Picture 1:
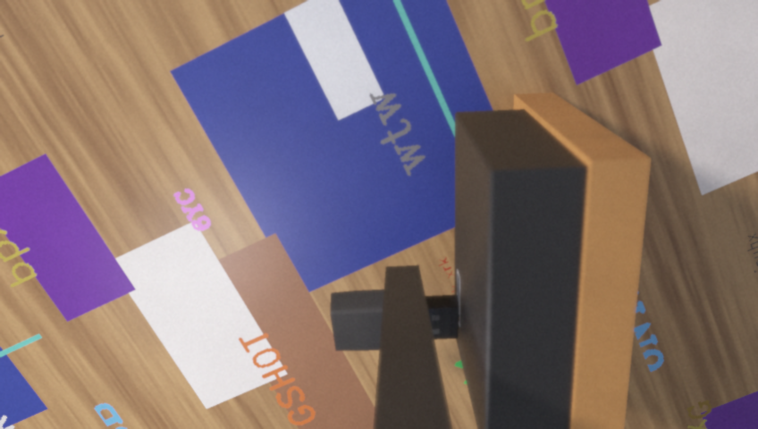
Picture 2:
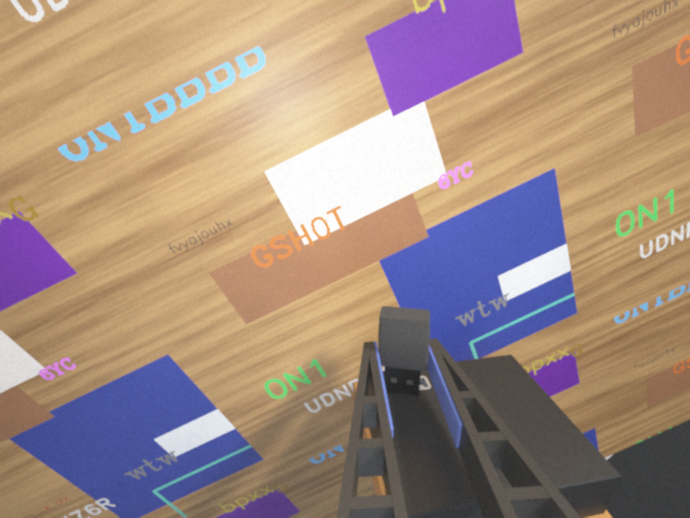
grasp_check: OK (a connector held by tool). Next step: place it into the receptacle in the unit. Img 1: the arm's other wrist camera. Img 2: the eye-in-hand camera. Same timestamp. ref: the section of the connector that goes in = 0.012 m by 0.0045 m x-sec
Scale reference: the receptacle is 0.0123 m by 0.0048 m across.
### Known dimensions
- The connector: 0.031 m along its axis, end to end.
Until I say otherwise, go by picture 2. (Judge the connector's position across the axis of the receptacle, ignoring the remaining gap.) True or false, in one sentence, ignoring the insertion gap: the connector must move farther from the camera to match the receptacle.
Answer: True, it must move farther from the camera.
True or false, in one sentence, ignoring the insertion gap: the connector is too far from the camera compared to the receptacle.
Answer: False, it is not too far from the camera.
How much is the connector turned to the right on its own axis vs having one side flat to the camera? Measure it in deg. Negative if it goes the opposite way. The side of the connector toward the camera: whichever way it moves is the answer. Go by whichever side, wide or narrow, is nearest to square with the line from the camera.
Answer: -2.4
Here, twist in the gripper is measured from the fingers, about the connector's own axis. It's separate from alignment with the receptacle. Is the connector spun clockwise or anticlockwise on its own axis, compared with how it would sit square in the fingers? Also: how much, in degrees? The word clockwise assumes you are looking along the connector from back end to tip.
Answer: clockwise, 14.6 deg
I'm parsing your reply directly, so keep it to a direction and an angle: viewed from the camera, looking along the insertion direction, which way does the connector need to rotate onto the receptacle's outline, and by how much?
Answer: counterclockwise 22.0°
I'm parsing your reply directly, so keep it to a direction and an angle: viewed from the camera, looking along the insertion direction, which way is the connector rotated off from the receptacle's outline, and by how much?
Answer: clockwise 22.0°
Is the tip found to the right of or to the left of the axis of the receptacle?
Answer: left
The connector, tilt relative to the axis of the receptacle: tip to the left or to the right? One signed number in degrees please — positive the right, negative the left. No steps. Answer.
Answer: 1.4
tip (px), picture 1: (457, 316)
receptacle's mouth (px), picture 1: (458, 298)
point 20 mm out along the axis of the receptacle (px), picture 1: (378, 301)
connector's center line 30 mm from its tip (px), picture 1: (337, 322)
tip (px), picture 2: (401, 389)
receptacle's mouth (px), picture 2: (410, 384)
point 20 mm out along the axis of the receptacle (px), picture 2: (414, 338)
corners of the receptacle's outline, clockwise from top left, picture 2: (391, 381), (424, 377), (429, 387), (395, 391)
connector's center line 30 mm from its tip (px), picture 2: (404, 316)
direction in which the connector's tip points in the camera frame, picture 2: [0.03, 0.92, 0.40]
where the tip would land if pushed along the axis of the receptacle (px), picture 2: (401, 390)
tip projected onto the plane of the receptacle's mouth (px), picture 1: (459, 316)
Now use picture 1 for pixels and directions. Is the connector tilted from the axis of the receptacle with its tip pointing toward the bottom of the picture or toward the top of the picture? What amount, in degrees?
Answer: up, 0.2 deg
